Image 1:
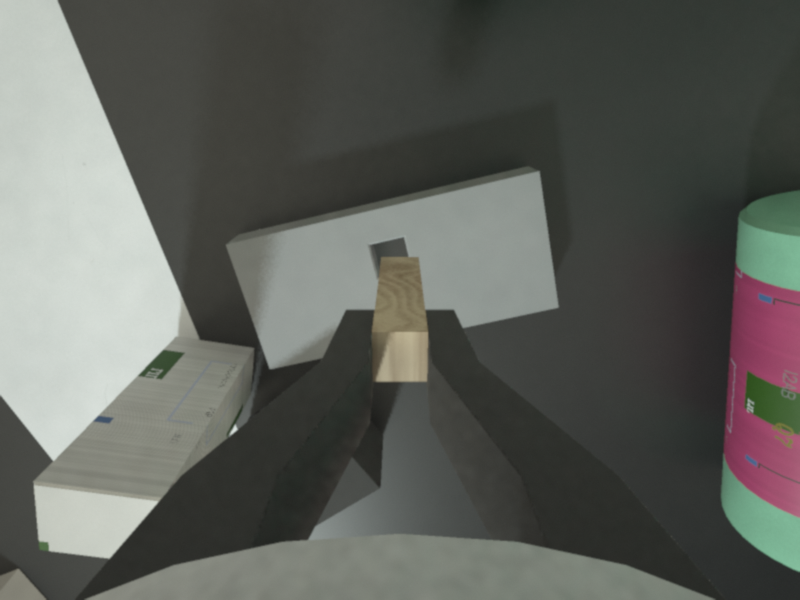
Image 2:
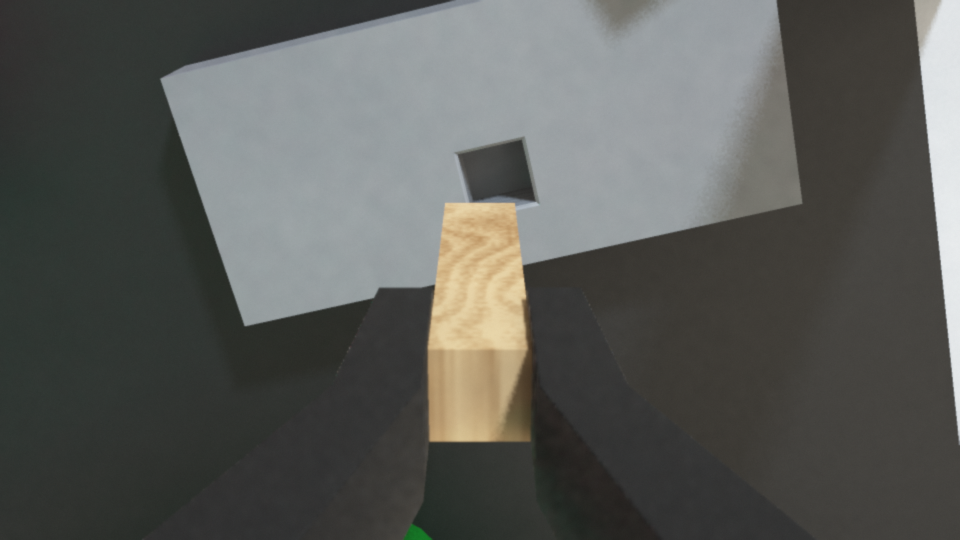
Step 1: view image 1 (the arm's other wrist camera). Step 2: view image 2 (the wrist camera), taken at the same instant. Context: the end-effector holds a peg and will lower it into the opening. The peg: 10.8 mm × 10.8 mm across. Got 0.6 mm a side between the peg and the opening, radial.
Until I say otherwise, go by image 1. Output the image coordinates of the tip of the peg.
x=400, y=274

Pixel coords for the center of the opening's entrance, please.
x=390, y=257

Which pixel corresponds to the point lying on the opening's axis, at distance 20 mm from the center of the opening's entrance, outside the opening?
x=389, y=275

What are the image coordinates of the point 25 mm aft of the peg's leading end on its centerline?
x=400, y=304

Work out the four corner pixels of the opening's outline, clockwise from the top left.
x=369, y=245, x=404, y=237, x=411, y=270, x=378, y=277

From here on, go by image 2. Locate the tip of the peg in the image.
x=479, y=236

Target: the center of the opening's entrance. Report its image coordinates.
x=497, y=179

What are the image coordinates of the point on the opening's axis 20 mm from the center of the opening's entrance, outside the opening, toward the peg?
x=498, y=210

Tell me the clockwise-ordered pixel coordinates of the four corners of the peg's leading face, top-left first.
x=445, y=203, x=514, y=203, x=513, y=268, x=446, y=268

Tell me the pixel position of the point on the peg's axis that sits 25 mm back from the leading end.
x=479, y=293

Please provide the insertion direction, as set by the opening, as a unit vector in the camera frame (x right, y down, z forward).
[0.00, -0.34, 0.94]

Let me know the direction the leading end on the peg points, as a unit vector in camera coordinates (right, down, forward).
[0.00, -0.34, 0.94]

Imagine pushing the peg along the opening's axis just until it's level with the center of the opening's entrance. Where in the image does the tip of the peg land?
x=479, y=191

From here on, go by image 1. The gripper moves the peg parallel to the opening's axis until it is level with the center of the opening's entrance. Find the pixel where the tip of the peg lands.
x=400, y=251

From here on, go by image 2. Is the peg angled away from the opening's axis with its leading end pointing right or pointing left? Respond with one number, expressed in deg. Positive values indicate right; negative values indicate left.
0.0

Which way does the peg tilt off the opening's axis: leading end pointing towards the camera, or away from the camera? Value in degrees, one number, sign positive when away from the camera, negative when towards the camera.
0.0

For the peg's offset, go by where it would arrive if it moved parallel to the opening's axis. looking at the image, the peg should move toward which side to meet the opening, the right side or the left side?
the right side

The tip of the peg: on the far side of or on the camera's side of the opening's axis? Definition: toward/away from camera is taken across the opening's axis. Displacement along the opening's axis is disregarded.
far side

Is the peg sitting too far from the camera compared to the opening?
Yes

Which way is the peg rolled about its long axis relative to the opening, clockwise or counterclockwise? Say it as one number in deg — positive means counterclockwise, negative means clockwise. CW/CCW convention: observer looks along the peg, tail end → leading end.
-13.2

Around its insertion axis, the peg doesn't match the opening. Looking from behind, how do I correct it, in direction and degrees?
Counter-clockwise by 13.2°
